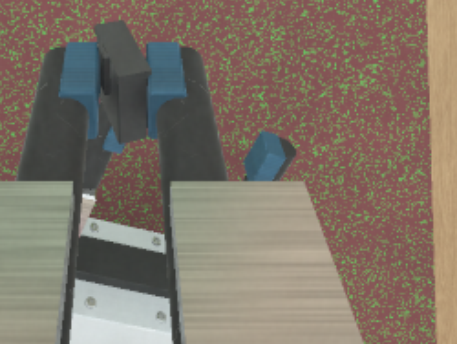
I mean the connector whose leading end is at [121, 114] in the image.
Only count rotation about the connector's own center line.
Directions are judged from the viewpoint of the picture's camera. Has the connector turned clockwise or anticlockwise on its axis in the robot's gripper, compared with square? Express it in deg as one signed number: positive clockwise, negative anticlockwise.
-18
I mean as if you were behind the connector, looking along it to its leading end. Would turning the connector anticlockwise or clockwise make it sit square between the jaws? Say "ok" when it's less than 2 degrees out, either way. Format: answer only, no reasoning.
clockwise
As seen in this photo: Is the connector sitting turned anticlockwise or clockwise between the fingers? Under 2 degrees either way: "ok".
anticlockwise
